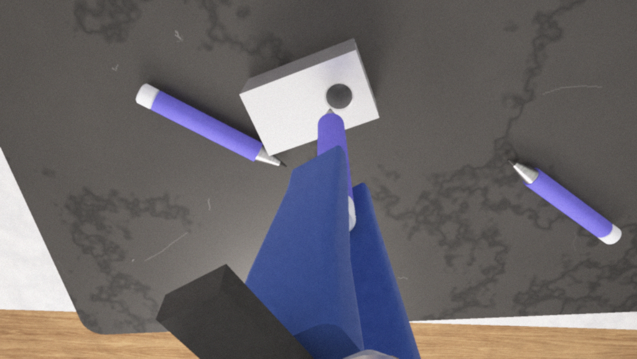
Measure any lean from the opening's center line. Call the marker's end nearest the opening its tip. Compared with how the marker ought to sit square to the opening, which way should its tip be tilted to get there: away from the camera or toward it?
Away from the camera
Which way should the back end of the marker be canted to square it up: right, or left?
It should be canted left.
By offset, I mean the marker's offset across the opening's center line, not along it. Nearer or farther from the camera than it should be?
farther
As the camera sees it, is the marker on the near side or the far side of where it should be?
the far side
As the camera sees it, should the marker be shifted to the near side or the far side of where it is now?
the near side
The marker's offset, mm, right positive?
-5 mm
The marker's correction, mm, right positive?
5 mm
